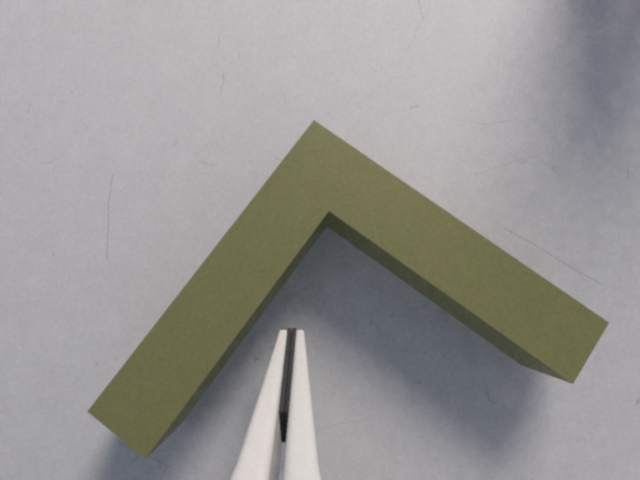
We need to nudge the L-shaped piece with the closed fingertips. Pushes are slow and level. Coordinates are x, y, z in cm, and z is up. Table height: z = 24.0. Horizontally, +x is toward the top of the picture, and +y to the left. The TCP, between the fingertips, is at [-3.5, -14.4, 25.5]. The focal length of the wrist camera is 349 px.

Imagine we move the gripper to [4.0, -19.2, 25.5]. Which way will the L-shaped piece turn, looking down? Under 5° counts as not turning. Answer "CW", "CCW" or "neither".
neither
